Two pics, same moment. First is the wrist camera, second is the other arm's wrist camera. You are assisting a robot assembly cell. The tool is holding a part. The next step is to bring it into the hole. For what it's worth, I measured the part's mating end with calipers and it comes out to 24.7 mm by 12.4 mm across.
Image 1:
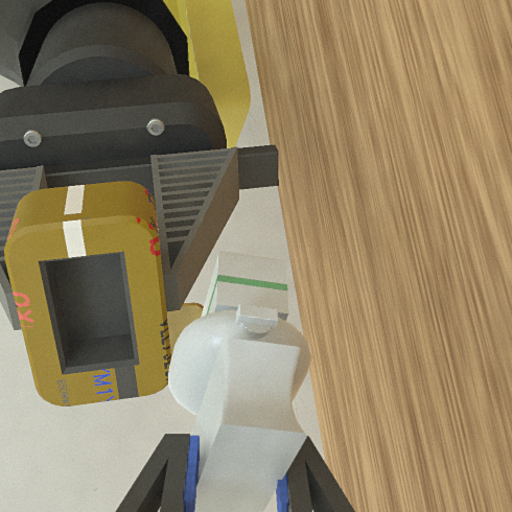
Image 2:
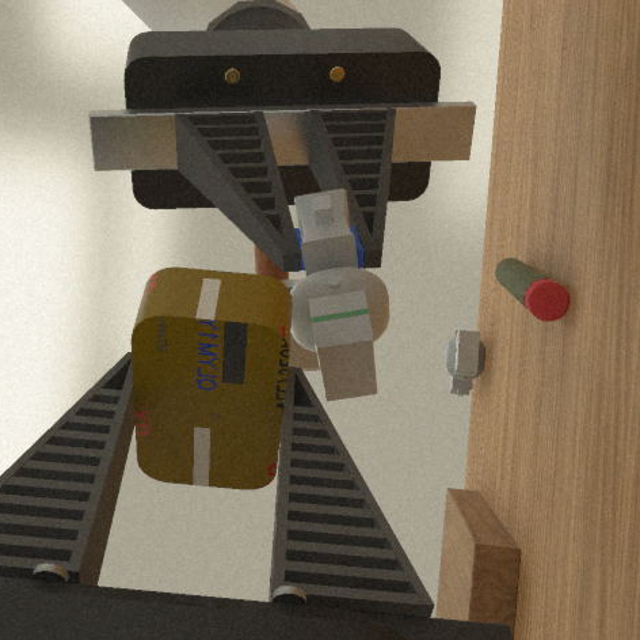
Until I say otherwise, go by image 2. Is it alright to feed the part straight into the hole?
No. Tilt the part's rear end 9° to the right and 16° further from the camera, pivoting on its leading end. Twist it 13° anticlockwise, as seen from its rear end. Shift the part 29.0 mm to the left and 6.5 mm nearer to the camera. Then push it straight in.

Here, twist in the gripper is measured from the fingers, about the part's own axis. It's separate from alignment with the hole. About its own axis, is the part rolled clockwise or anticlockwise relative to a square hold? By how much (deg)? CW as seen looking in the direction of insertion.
Clockwise, 11°

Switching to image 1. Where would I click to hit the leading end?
[238, 294]

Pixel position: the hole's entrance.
[91, 315]

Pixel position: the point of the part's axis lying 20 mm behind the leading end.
[237, 386]

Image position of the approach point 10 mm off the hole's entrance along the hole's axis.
[89, 348]

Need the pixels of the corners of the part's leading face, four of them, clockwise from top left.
[219, 250], [283, 259], [254, 333], [198, 326]

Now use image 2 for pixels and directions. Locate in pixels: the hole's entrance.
[215, 361]

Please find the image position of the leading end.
[348, 372]

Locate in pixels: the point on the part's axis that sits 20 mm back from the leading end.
[336, 300]

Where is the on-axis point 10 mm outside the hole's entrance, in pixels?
[220, 331]

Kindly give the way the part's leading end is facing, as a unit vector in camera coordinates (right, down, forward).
[0.09, 0.83, -0.55]

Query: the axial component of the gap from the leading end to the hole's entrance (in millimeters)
6.9 mm

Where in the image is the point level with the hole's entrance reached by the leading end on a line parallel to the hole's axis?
[348, 393]

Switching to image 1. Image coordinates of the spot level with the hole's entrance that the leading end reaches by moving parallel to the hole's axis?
[233, 275]

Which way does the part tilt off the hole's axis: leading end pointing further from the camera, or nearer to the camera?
Nearer
